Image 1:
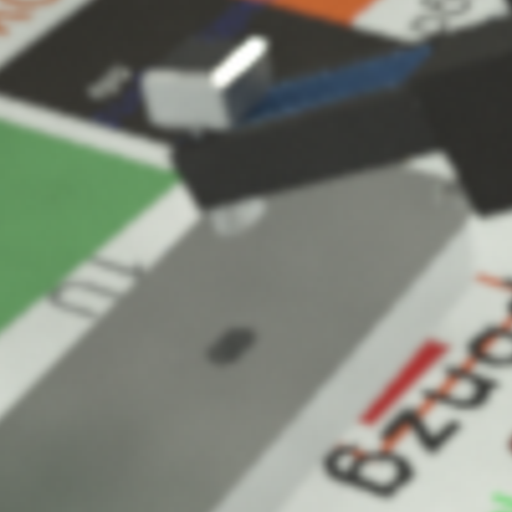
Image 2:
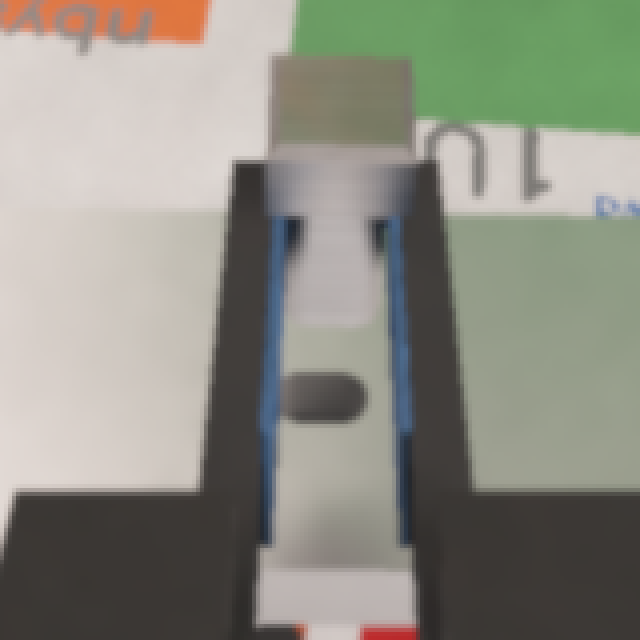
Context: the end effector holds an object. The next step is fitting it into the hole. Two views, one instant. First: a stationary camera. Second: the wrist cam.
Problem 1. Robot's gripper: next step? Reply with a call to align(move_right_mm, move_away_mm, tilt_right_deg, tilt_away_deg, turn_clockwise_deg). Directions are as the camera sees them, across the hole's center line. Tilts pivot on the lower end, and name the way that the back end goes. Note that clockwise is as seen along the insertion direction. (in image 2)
align(-1.1, 3.5, -2, -8, 1)

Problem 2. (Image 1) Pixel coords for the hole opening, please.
(231, 345)

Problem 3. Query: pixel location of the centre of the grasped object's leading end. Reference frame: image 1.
(240, 219)

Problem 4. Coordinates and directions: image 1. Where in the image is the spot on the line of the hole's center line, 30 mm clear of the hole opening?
(210, 178)

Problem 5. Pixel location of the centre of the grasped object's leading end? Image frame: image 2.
(330, 304)

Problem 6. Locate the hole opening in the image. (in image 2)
(320, 397)

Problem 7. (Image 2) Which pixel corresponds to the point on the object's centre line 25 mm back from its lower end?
(341, 113)

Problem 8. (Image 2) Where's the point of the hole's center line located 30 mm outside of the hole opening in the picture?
(319, 230)

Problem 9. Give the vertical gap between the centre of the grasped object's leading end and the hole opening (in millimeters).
23.0 mm

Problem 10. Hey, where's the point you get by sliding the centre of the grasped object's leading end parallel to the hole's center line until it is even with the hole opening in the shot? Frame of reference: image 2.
(331, 428)

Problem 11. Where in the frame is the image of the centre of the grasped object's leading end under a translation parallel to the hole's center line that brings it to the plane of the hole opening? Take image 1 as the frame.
(255, 346)

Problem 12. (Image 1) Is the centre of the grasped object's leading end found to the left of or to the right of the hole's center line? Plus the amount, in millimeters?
Right, 3.5 mm

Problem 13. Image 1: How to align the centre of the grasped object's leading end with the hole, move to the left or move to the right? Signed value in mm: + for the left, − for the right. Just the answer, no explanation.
3.5

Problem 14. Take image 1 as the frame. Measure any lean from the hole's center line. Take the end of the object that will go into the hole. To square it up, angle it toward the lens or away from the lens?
Away from the lens
